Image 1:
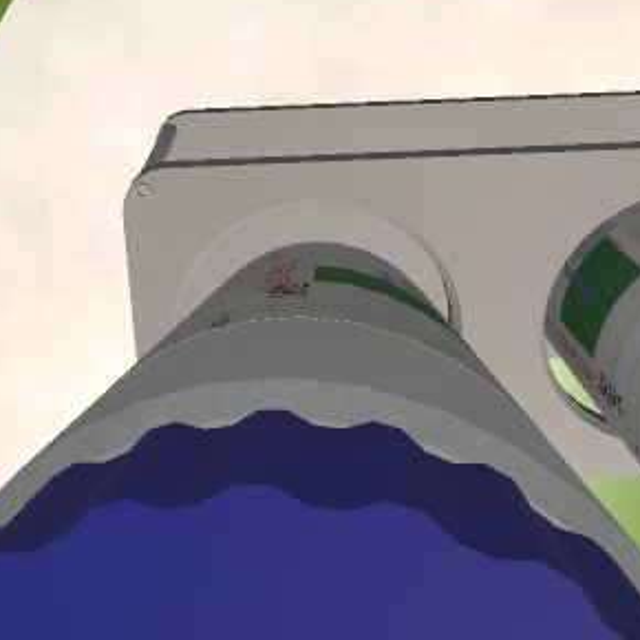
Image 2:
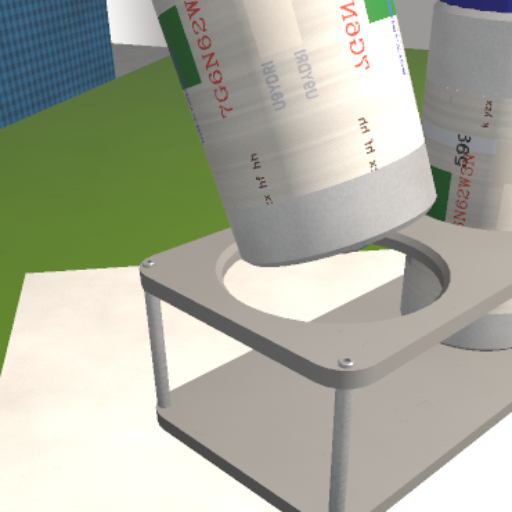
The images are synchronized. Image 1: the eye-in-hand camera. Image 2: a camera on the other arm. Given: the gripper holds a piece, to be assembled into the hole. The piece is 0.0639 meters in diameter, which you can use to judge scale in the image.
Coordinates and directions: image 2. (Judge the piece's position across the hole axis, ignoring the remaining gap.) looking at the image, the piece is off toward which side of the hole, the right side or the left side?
the right side

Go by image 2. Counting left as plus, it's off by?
-1.2 mm

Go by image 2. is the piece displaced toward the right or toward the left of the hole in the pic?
toward the right

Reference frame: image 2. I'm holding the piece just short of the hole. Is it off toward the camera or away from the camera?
It's off toward the camera.

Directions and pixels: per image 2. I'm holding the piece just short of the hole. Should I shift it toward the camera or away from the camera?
I should shift it away from the camera.

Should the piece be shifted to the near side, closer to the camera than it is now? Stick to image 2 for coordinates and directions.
No

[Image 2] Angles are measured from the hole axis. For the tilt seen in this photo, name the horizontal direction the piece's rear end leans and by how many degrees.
Left, 19°

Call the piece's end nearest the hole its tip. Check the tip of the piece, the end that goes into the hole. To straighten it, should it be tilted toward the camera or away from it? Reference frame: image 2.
Away from it

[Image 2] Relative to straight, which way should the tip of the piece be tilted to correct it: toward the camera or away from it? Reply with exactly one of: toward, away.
away

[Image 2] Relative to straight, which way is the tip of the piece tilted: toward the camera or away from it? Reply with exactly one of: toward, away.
toward
